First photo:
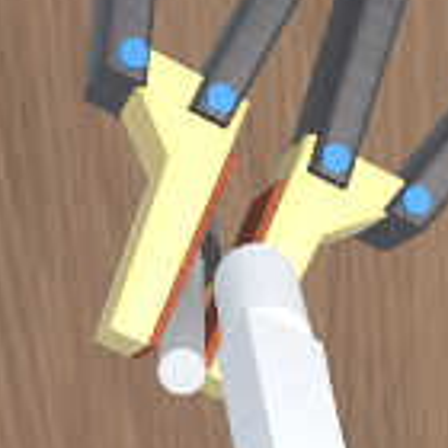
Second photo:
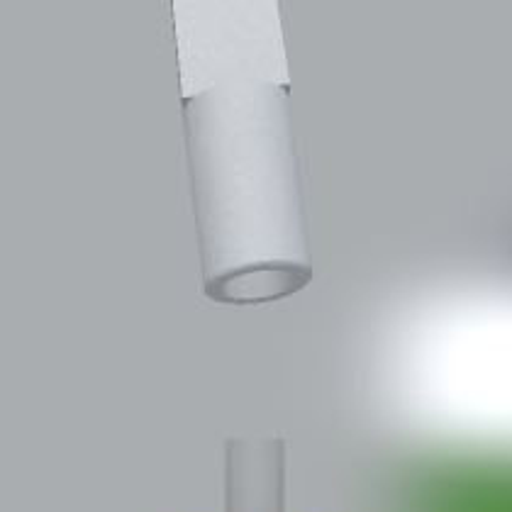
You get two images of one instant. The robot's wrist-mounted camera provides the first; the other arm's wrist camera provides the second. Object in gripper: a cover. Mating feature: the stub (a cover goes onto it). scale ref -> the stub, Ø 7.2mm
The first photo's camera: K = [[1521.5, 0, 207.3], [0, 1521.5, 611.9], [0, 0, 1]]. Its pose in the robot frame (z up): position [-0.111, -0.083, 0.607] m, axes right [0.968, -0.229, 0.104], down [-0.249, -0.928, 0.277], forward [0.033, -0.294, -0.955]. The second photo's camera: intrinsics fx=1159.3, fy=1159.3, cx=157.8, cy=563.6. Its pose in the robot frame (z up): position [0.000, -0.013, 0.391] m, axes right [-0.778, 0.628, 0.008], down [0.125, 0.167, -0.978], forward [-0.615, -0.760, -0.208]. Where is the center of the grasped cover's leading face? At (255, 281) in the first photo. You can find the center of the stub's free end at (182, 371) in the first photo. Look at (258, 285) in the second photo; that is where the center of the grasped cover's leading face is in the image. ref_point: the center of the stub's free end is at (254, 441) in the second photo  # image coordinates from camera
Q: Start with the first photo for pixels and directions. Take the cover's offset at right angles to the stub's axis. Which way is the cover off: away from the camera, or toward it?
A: toward

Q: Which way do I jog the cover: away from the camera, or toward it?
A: away

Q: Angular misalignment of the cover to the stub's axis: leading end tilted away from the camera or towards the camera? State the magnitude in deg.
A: Towards, 10°

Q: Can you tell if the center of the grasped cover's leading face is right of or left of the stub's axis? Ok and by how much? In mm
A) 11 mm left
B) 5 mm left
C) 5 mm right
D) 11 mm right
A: D

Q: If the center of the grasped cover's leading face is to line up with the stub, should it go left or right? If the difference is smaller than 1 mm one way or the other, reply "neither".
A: Left

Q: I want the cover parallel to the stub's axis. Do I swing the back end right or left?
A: Left

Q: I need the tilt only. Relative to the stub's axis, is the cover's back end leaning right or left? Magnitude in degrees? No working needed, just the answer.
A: Right, 2°
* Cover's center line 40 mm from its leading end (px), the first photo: (285, 427)
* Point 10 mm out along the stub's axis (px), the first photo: (182, 393)
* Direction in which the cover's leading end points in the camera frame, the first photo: [-0.06, -0.60, 0.80]
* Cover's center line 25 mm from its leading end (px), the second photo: (229, 64)
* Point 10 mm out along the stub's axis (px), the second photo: (255, 359)
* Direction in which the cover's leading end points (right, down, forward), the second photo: [0.11, 0.98, -0.13]
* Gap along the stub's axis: 14 mm
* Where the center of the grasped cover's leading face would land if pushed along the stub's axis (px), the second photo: (257, 419)
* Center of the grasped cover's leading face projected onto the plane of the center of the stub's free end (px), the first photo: (251, 256)
